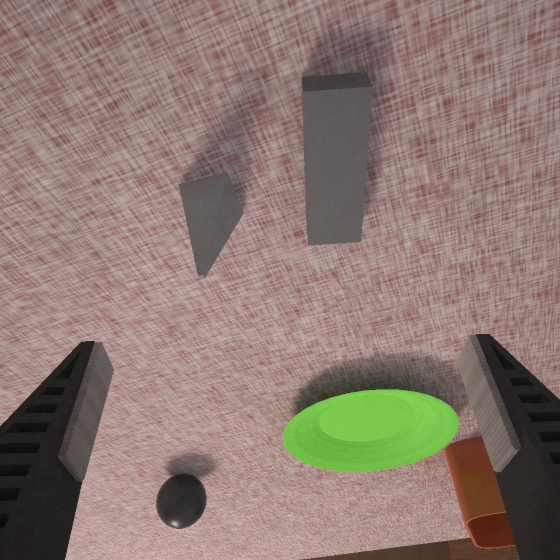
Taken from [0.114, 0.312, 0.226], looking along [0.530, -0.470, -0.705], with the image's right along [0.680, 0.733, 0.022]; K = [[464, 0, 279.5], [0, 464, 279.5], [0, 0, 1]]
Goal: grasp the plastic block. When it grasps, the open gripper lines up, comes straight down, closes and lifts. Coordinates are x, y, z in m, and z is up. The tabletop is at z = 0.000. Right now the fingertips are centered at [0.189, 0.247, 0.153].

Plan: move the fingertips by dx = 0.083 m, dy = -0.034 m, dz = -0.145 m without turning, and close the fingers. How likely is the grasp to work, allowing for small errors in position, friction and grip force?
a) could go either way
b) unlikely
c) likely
a
